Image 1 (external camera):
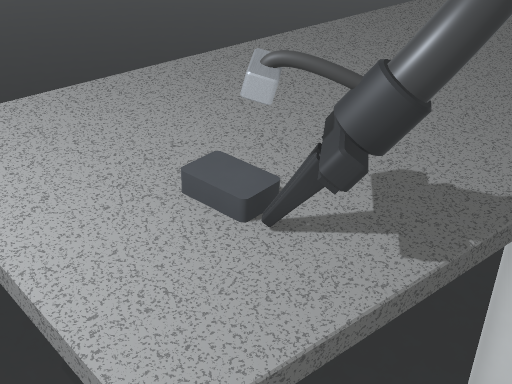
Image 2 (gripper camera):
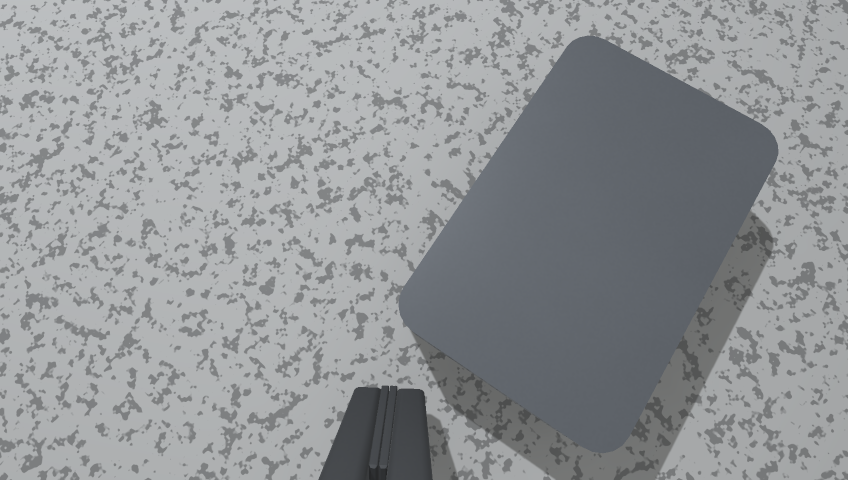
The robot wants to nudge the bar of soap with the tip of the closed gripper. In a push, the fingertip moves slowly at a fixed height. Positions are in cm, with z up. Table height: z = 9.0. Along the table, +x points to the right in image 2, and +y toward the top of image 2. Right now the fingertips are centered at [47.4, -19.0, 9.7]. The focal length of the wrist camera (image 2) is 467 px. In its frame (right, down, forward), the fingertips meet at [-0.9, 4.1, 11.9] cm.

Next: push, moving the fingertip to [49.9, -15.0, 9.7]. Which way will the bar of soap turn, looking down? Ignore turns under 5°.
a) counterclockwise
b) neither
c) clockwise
c

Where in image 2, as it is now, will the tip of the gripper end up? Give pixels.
[482, 250]

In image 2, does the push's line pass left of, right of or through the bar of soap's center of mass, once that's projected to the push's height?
Left of it
